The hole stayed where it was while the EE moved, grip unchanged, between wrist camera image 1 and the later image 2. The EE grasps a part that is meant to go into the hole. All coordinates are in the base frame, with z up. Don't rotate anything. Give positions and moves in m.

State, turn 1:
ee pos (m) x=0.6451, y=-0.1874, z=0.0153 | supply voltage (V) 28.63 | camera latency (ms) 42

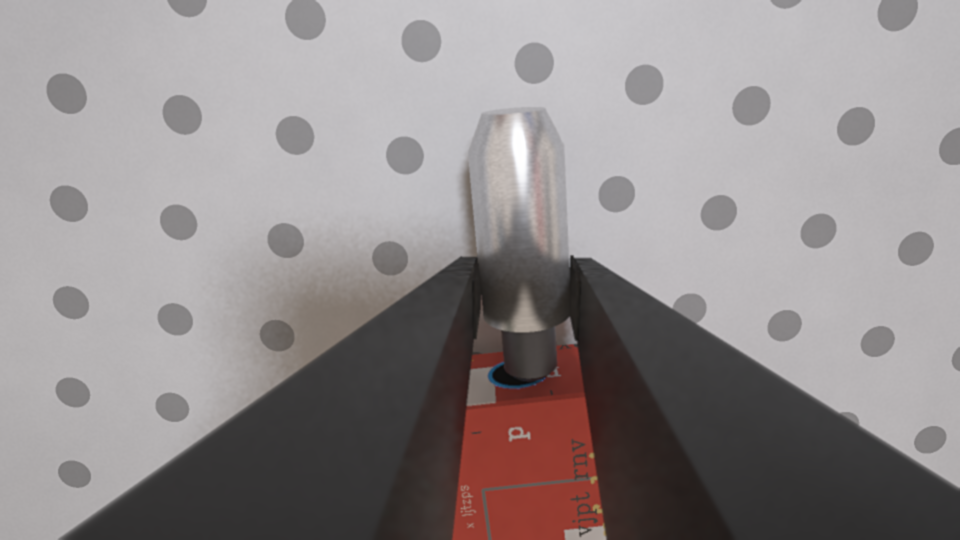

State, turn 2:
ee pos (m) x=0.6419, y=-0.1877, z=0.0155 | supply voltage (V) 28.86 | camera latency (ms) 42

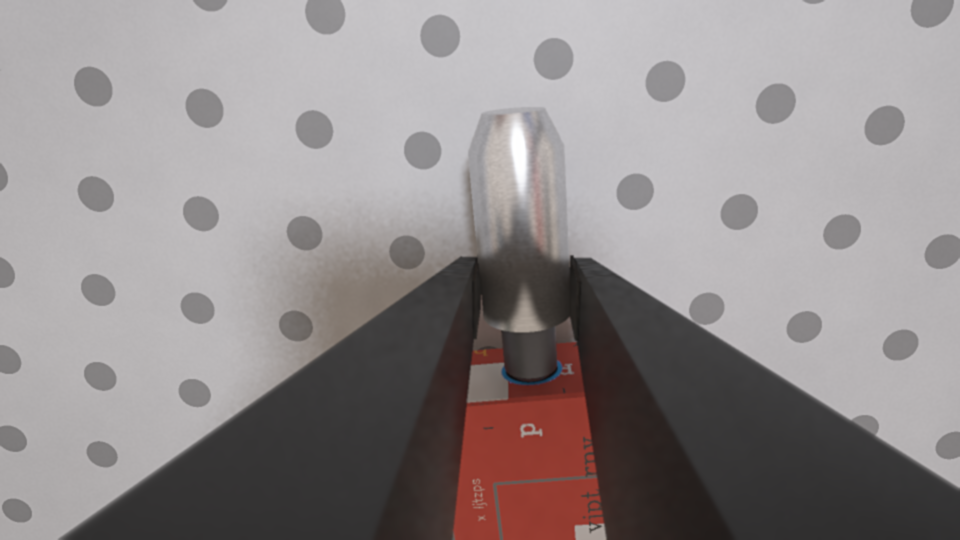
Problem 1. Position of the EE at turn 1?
x=0.6451, y=-0.1874, z=0.0153
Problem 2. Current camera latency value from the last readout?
42 ms
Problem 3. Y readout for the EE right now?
-0.1877
